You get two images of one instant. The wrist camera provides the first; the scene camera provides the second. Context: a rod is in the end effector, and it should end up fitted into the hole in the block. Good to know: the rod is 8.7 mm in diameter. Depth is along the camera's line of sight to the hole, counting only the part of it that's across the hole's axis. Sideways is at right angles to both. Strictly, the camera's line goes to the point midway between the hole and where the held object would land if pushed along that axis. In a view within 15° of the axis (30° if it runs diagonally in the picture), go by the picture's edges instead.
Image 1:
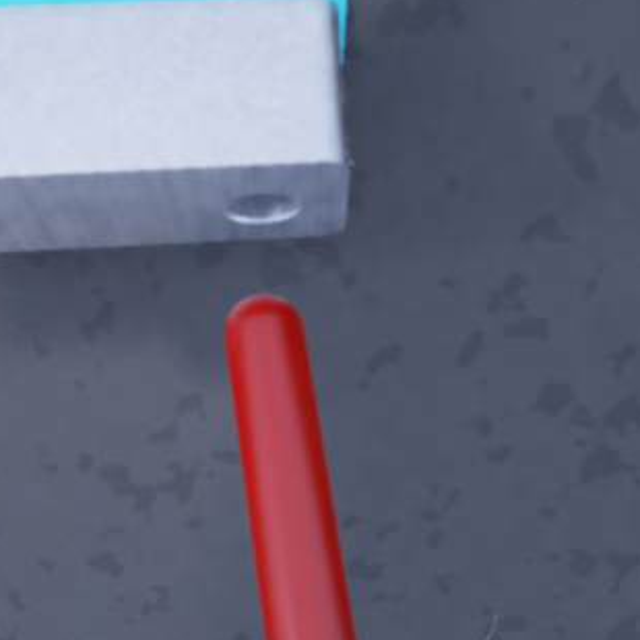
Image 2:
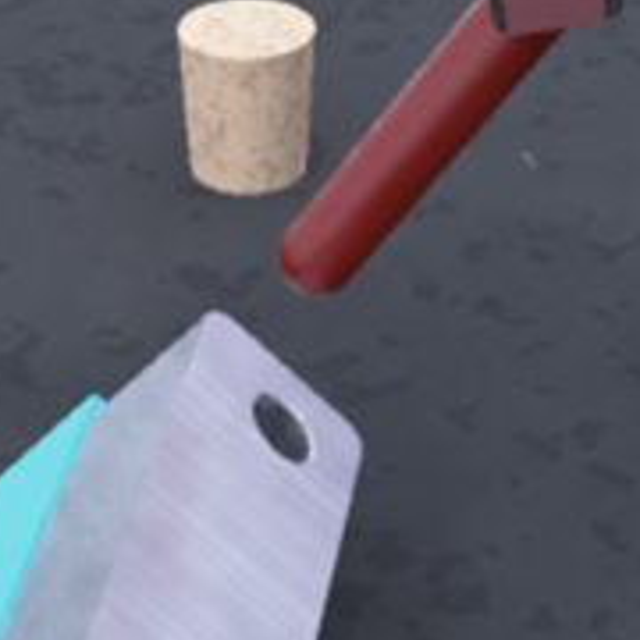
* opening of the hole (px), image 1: (261, 208)
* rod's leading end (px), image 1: (259, 298)
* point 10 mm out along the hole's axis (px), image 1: (265, 285)
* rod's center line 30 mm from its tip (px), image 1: (300, 568)
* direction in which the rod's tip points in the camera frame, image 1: [-0.18, -0.89, 0.42]
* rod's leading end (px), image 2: (295, 284)
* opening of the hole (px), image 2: (283, 428)
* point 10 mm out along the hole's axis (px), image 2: (342, 380)
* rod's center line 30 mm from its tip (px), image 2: (468, 78)
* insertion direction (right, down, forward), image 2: [-0.67, 0.47, 0.57]
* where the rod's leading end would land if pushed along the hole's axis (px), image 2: (204, 362)
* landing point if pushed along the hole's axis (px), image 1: (253, 170)
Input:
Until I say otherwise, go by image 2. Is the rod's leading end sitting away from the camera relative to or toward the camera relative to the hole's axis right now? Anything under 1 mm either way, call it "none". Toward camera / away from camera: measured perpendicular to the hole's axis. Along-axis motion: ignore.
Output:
toward
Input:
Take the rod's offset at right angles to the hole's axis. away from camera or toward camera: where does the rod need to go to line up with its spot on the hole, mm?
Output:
away from camera, 4.3 mm
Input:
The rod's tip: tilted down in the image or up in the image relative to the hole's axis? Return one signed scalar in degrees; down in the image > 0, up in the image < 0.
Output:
+8
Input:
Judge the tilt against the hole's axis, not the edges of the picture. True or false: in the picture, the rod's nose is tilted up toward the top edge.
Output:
False
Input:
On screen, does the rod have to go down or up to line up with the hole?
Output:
Down
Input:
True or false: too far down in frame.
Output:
False
